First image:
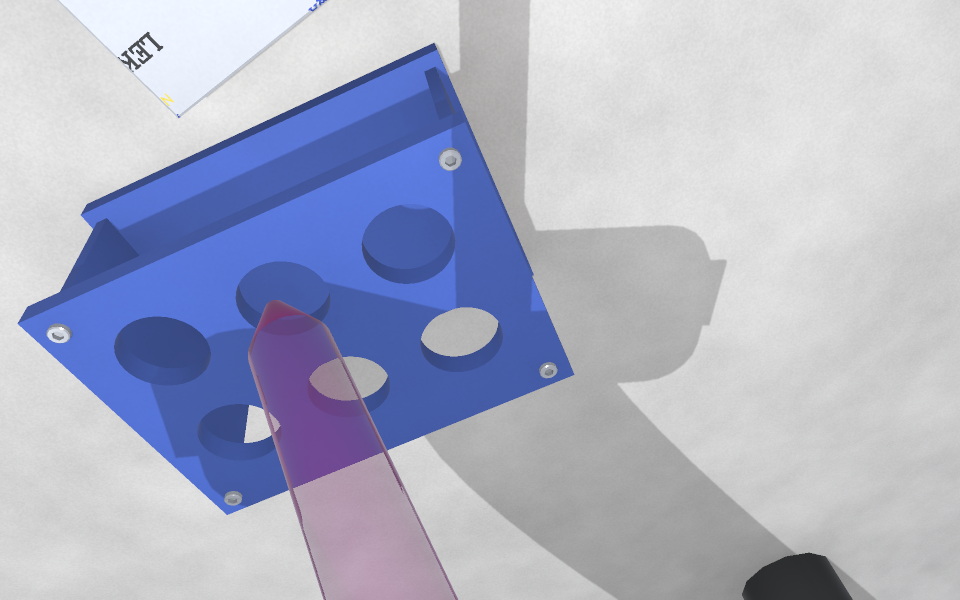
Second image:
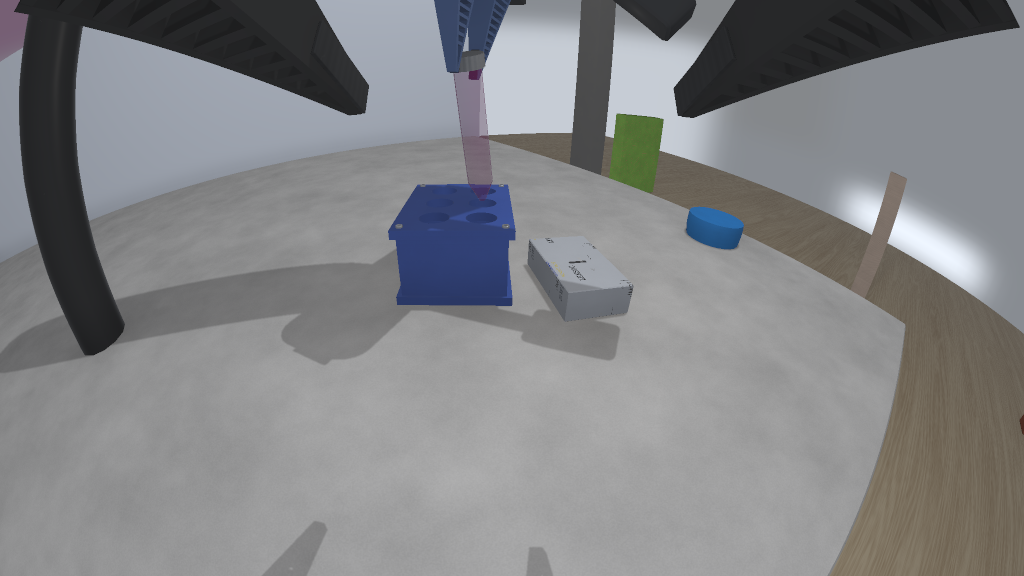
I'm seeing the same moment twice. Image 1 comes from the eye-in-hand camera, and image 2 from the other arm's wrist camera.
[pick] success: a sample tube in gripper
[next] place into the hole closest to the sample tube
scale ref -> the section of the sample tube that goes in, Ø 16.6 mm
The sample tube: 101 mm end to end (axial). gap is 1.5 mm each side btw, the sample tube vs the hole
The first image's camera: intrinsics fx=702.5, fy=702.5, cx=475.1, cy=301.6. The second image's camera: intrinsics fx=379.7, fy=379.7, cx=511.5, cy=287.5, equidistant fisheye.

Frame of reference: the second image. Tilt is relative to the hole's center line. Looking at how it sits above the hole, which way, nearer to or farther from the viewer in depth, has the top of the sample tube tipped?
Toward the viewer
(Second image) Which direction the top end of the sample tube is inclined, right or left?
It is inclined to the left.
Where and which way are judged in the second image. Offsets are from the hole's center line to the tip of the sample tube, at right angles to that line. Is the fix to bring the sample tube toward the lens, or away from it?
Toward the lens, 1.9 mm.
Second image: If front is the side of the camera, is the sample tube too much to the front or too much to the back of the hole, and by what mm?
Too much to the back, 1.9 mm.
